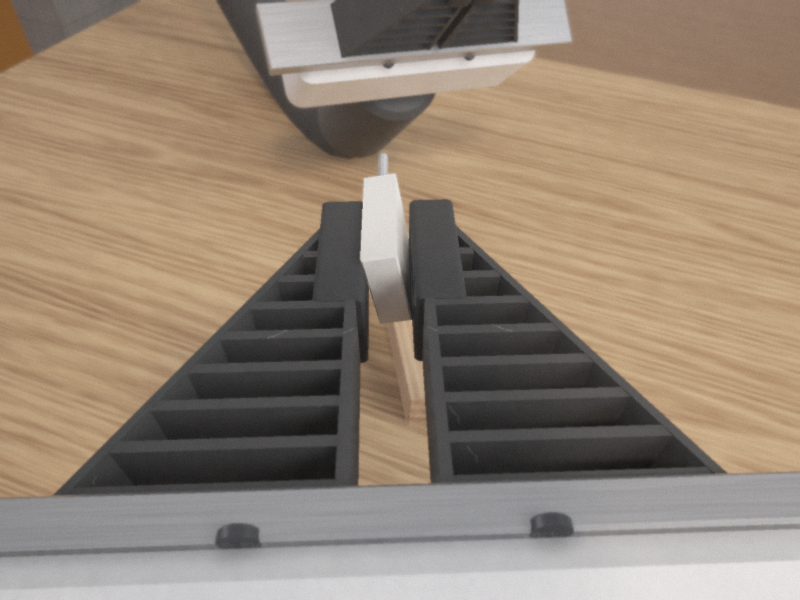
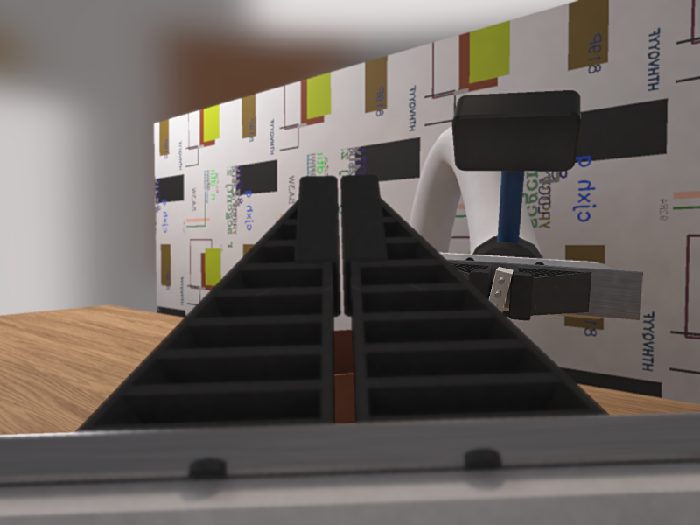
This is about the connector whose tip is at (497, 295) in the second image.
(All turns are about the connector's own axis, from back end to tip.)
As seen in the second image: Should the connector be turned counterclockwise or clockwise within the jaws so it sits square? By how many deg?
Counterclockwise, 9.6°
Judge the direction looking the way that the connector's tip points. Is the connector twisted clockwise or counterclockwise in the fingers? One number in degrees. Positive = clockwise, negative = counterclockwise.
-9.6
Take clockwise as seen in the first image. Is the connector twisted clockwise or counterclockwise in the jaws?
Counterclockwise
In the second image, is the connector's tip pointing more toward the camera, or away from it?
Toward
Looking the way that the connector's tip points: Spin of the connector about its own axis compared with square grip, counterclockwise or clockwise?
Counterclockwise
